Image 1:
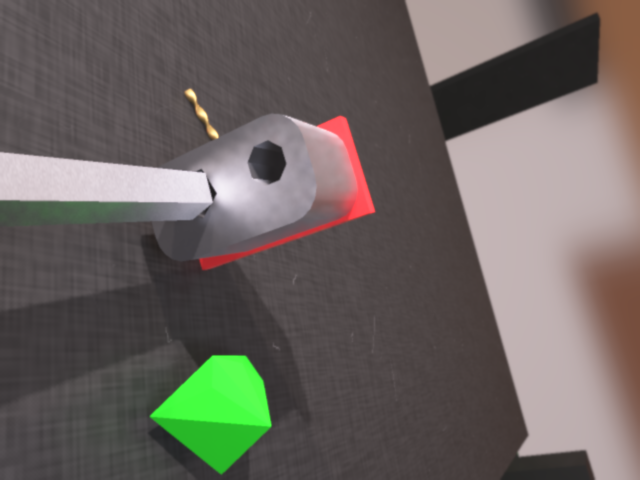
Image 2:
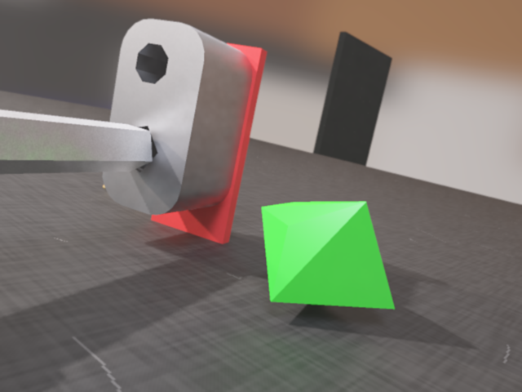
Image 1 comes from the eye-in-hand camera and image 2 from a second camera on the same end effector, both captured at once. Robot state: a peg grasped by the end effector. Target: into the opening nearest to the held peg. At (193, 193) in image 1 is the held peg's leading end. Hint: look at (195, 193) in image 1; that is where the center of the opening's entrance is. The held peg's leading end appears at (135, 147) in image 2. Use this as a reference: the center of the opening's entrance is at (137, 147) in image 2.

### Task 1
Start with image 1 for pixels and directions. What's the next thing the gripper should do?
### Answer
Twist the peg 20° counterclockwise, as seen from its rear end. Then guide it straight in.
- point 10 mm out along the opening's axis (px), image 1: (176, 193)
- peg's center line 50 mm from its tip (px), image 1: (64, 189)
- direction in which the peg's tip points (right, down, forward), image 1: [0.41, -0.06, 0.91]
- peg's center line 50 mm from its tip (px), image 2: (10, 141)
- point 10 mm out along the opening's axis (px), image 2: (118, 146)
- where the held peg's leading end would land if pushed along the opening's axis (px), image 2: (138, 147)
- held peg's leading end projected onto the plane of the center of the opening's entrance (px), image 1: (195, 194)

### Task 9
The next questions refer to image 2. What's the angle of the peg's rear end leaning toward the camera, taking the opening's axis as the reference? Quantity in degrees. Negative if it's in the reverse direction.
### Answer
0
